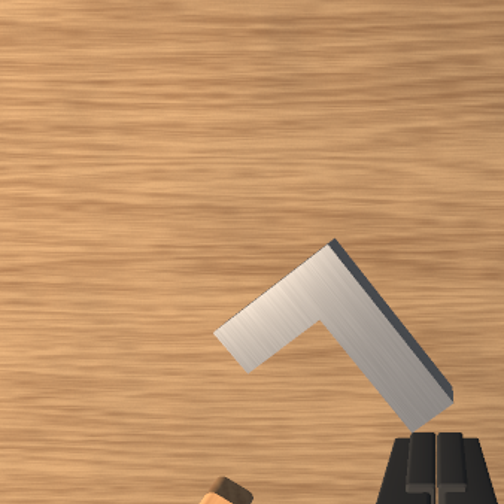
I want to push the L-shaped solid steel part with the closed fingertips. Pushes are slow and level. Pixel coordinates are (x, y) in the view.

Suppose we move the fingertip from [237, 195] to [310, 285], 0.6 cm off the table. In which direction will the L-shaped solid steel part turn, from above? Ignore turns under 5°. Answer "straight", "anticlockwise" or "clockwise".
straight

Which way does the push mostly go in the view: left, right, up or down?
down
